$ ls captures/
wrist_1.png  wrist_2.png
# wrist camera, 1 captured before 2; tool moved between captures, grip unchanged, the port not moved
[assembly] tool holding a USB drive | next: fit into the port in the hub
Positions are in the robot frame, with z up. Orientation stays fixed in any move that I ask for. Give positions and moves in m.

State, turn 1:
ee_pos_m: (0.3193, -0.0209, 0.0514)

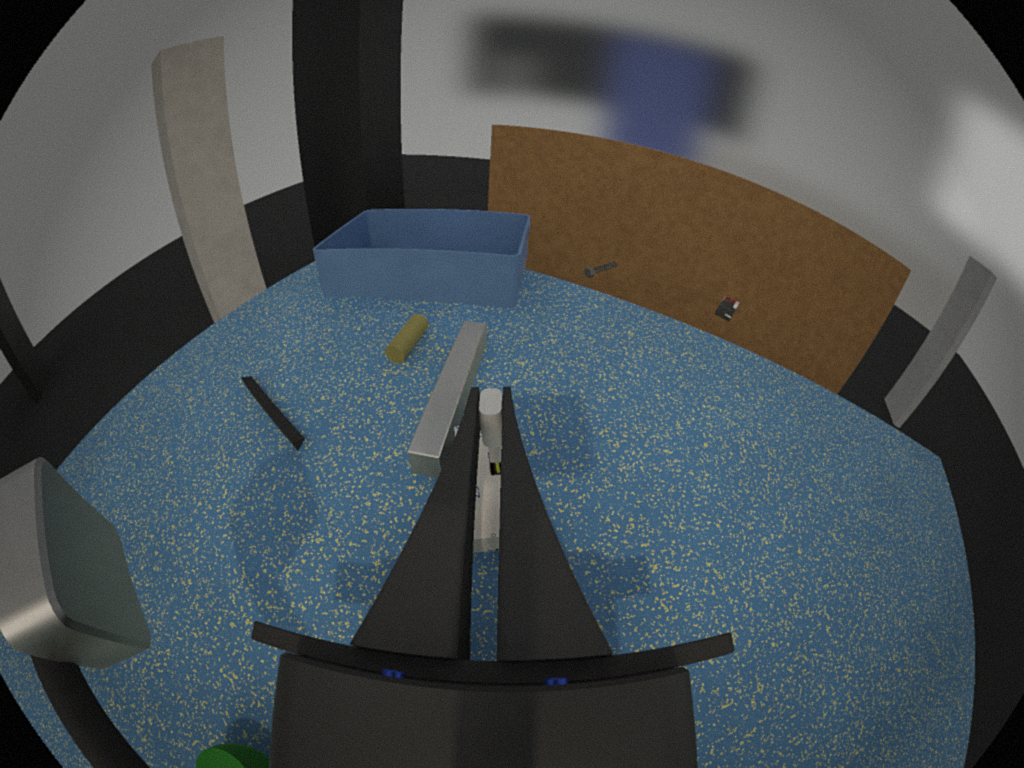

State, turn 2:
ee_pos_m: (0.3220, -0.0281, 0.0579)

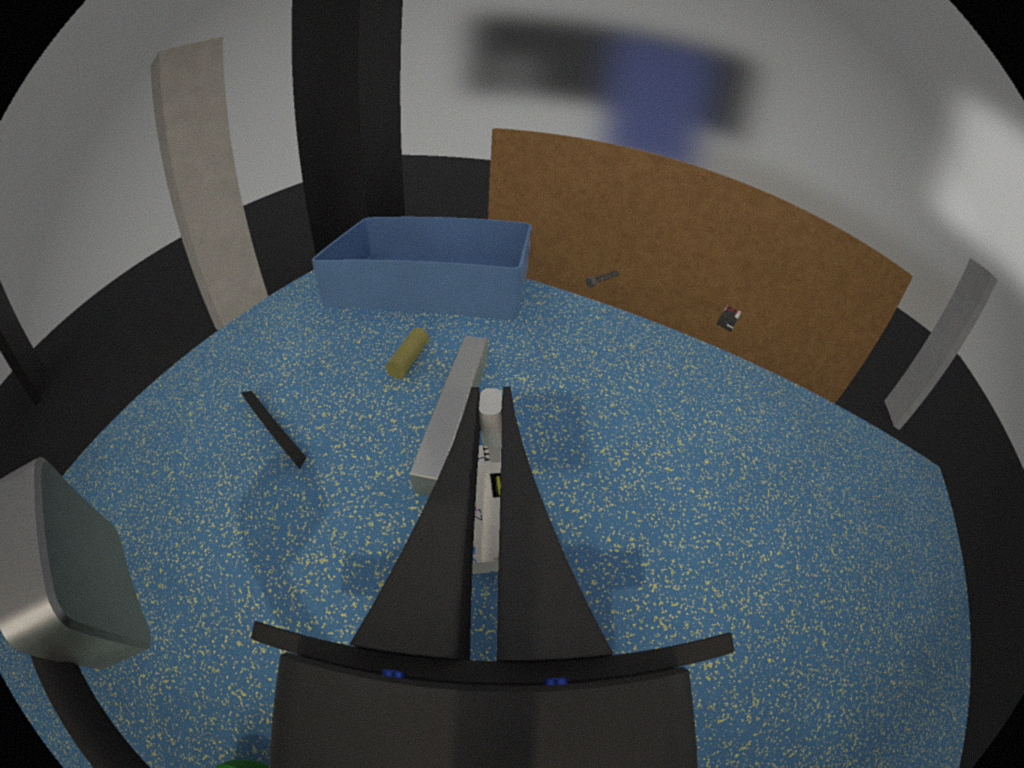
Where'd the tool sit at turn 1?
(0.3193, -0.0209, 0.0514)
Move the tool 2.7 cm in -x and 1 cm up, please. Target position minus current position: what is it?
(-0.0270, 0.0000, 0.0100)
